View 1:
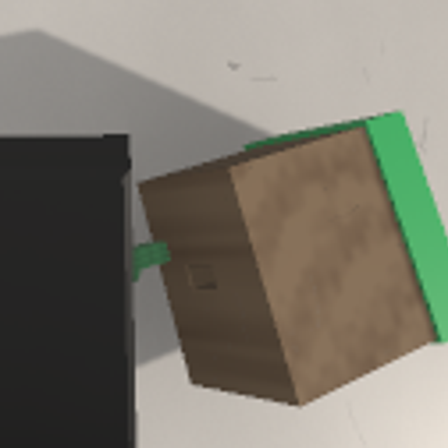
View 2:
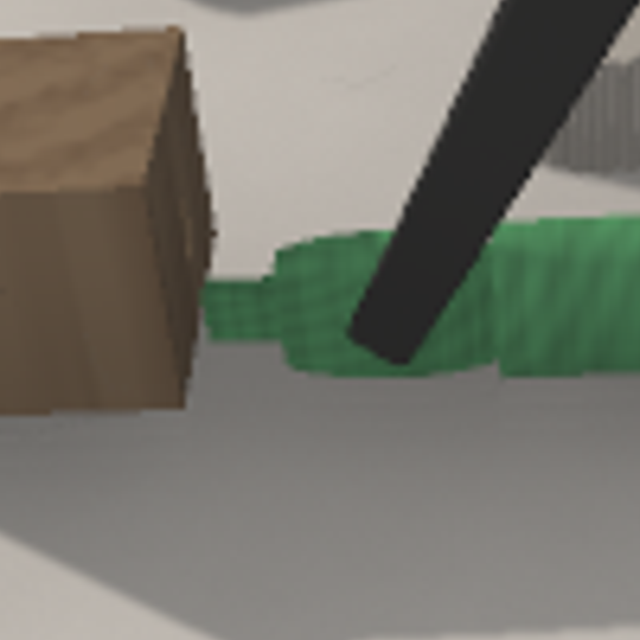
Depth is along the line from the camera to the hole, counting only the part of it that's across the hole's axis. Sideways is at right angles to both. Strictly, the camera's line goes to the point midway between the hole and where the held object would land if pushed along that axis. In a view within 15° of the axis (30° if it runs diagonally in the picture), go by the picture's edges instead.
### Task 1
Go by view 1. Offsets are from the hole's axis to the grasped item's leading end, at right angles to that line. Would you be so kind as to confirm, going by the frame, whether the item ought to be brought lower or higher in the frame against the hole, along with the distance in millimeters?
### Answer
Lower, 5.5 mm
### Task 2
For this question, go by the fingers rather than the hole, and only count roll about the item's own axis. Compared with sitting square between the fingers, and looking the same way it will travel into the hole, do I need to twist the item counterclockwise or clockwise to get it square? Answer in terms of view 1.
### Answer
clockwise
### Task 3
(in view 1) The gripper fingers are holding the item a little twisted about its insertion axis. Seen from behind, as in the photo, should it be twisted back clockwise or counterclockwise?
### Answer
Clockwise
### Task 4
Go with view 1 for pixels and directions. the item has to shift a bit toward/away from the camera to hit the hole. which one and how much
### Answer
toward, 6.2 mm
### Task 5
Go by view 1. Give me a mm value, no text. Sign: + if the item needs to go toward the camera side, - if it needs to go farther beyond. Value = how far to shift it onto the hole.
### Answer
6.2
